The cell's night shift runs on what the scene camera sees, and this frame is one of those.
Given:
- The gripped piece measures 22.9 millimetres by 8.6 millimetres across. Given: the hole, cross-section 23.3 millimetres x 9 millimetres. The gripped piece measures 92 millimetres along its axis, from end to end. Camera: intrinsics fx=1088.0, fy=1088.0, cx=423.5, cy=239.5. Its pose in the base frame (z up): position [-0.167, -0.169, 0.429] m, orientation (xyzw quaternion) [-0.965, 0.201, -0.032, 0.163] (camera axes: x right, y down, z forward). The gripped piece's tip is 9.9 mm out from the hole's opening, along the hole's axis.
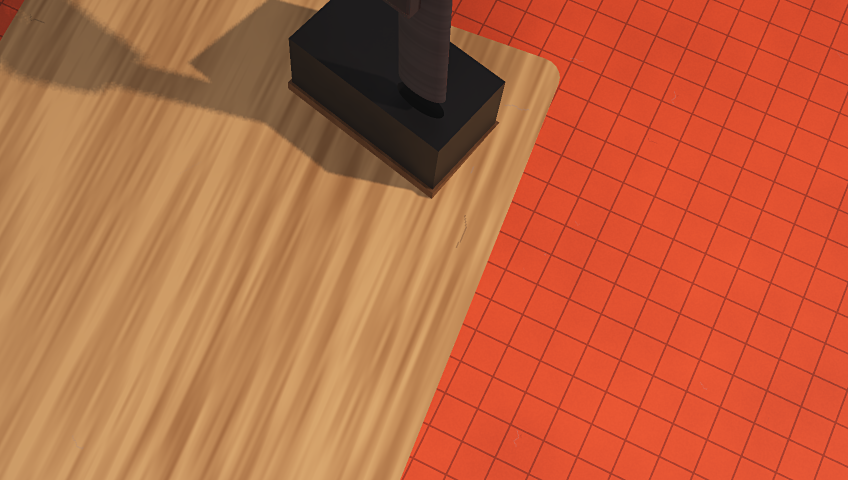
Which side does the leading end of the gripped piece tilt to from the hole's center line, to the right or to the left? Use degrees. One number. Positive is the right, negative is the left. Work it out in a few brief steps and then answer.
Leading end at (422, 86)
30 mm back along its center line: (423, 40)
If it were straight, that would be at (427, 43)
The difference has a component of 4.0 px to the left
At about 2.73 px/mm, that's 4.0 / 2.73 = 1.5 mm
Its rear end leans asin(1.5 / 30) = 3° that way, so its leading end points to the right
So: 3

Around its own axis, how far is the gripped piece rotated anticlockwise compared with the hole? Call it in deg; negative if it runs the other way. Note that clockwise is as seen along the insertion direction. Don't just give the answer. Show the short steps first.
Across its leading end, its midline runs from (401, 72) to (442, 101)
Matched to the hole, that would run from (401, 72) to (442, 101)
So it's rolled about 0°
So: 0

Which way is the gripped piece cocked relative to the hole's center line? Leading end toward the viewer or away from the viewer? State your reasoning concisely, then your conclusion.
Leading end at (422, 86)
30 mm back along its center line: (423, 40)
If it were straight, that would be at (427, 43)
The difference has a component of 2.2 px away from the viewer
At about 2.28 px/mm, that's 2.2 / 2.28 = 1.0 mm
Its rear end leans asin(1.0 / 30) = 2° that way, so its leading end points toward the viewer
So: Toward

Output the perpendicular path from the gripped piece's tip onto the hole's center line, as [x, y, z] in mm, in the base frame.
[0.0, -0.1, 0.0]

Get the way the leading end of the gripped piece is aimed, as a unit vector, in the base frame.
[-0.07, -0.10, -0.99]

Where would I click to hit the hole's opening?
(420, 100)

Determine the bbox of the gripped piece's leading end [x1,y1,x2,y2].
[400, 71, 443, 102]

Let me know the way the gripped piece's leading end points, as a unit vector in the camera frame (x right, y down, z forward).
[-0.02, 0.44, 0.90]

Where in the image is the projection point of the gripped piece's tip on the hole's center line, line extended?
(422, 86)

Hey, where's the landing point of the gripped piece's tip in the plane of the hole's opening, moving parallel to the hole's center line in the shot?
(420, 100)
